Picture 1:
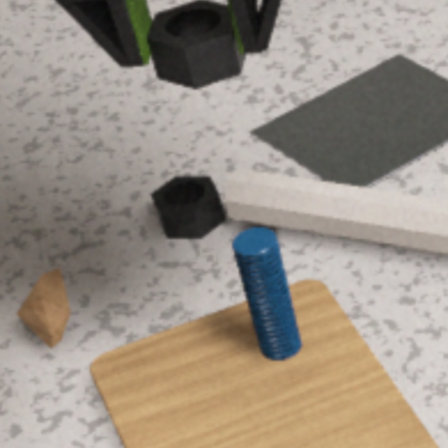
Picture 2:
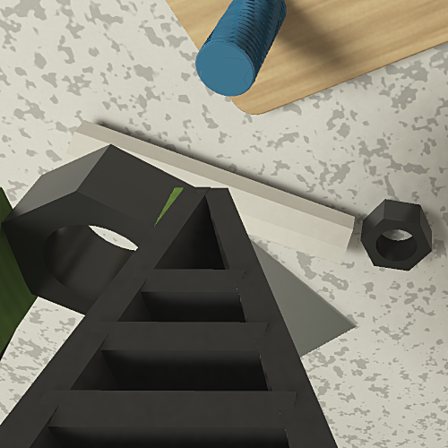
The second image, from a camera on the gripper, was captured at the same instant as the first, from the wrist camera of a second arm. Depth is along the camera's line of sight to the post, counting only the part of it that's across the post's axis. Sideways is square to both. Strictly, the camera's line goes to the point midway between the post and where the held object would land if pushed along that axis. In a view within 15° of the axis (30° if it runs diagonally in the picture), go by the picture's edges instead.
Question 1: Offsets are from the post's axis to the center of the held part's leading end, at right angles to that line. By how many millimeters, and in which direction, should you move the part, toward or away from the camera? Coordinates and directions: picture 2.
2.6 mm away from the camera
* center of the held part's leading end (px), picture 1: x=203, y=64
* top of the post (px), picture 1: x=254, y=240
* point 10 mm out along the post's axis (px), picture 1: x=244, y=200
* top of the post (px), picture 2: x=224, y=70
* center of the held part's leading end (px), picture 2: x=129, y=214
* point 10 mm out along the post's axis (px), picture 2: x=208, y=98
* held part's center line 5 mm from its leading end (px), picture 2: x=112, y=243
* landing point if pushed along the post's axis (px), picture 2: x=225, y=54
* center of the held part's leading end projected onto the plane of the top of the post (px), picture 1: x=250, y=248

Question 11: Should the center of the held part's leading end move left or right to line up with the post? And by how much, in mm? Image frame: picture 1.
right, 1.2 mm

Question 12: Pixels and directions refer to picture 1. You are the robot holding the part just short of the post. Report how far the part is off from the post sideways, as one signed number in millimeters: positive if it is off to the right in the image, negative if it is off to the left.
-1.2 mm
